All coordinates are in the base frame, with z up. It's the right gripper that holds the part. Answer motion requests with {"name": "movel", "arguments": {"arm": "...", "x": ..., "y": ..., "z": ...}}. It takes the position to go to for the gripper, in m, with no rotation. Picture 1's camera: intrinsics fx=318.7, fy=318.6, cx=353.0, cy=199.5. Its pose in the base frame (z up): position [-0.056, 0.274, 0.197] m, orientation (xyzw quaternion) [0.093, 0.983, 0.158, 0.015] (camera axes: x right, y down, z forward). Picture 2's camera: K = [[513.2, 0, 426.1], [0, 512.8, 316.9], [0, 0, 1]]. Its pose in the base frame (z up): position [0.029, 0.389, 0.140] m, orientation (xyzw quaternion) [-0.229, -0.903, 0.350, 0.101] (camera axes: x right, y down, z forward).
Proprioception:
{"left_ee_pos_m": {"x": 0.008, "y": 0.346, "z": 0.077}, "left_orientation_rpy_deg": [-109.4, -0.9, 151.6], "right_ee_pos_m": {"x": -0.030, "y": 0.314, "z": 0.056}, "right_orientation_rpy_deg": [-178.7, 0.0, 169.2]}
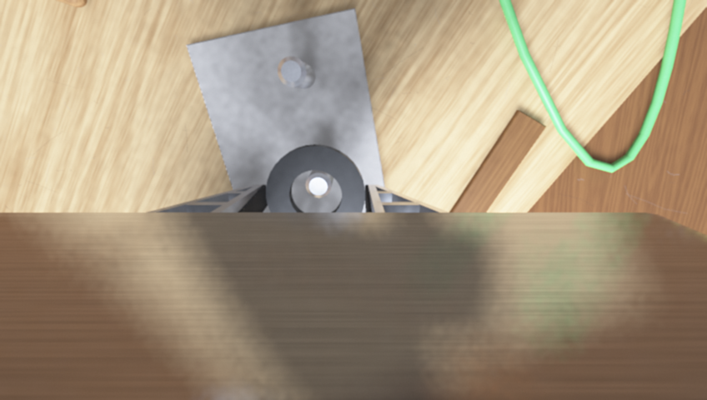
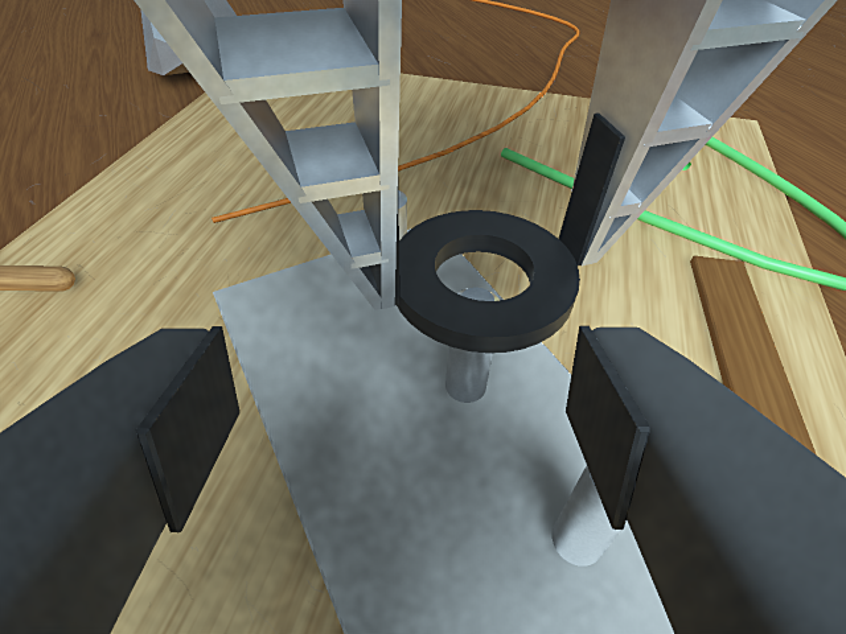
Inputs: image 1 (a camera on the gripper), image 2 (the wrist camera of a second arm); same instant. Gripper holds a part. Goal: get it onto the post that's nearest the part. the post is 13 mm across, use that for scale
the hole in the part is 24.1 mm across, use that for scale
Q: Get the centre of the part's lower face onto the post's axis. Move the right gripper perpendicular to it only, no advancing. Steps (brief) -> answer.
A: Now at {"x": -0.030, "y": 0.314, "z": 0.056}
Move by {"x": 0.000, "y": -0.001, "z": 0.000}
x: -0.030 + 0.000 = -0.030
y: 0.314 - 0.001 = 0.313
z: 0.056 + 0.000 = 0.056
Answer: {"name": "movel", "arguments": {"arm": "right", "x": -0.030, "y": 0.313, "z": 0.056}}
